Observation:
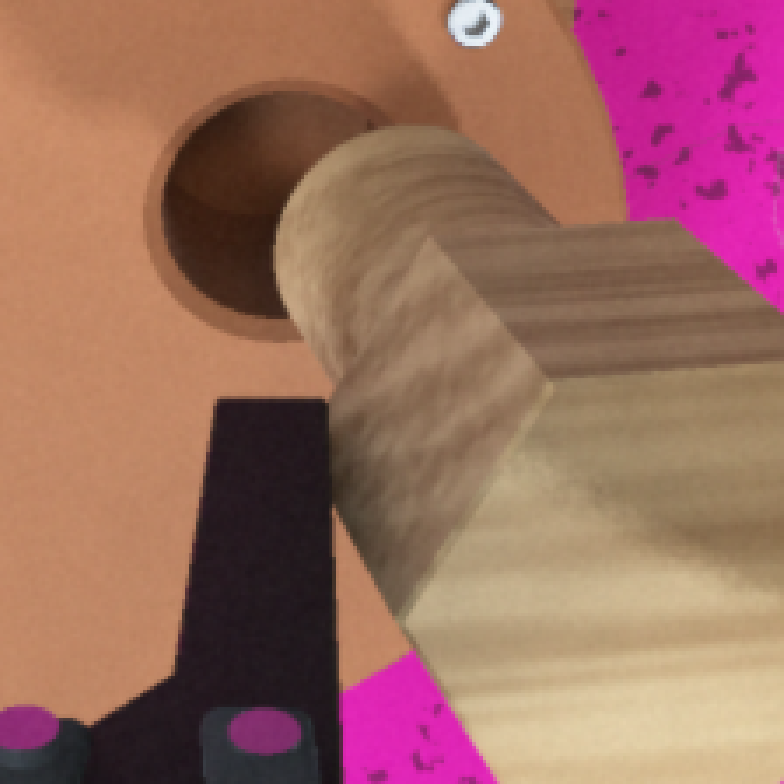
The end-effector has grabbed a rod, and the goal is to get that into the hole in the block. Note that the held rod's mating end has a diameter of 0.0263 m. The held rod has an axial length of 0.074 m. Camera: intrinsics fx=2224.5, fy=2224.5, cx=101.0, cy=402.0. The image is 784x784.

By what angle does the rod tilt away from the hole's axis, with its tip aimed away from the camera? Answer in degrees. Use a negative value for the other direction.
1

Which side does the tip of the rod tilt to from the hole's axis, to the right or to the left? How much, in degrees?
Left, 8°

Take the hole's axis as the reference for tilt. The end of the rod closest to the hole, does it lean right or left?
It leans left.

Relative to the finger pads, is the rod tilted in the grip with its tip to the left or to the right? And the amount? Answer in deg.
Left, 13°

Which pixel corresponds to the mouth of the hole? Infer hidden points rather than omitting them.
(285, 214)

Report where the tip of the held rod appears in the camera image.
(399, 247)

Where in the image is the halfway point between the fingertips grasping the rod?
(589, 472)

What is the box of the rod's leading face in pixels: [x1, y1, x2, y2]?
[275, 124, 522, 364]

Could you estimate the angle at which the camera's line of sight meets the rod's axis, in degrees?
26°

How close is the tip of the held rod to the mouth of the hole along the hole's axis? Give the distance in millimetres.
11.8 mm

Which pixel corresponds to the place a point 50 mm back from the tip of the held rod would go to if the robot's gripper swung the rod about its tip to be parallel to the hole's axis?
(486, 487)

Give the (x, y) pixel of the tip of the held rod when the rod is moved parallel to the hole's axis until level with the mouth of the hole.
(383, 203)

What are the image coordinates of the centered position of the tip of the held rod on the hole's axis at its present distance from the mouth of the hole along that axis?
(296, 258)
